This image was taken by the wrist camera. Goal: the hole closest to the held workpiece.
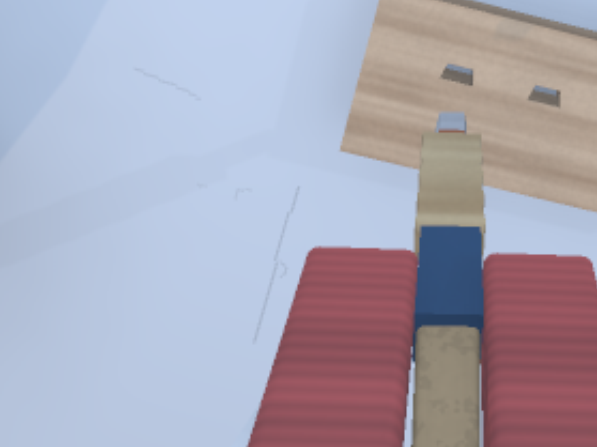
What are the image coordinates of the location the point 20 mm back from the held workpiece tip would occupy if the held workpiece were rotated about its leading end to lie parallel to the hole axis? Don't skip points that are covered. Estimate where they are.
[448, 209]

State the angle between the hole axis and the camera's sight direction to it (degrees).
25 degrees

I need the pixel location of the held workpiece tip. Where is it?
[451, 118]

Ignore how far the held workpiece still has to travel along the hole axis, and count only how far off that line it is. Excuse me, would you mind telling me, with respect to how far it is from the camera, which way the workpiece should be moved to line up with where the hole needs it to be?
Nearer the camera

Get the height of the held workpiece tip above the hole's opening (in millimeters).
7.4 mm

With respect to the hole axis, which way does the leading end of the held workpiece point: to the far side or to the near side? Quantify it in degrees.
near side, 6 degrees

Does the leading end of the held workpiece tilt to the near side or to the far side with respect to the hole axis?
near side

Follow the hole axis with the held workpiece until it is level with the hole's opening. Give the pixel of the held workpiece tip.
[452, 92]

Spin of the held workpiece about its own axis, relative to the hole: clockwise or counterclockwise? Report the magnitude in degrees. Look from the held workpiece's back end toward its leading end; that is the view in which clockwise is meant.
counterclockwise, 12 degrees

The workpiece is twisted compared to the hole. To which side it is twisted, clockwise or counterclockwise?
Counterclockwise

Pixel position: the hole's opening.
[458, 74]
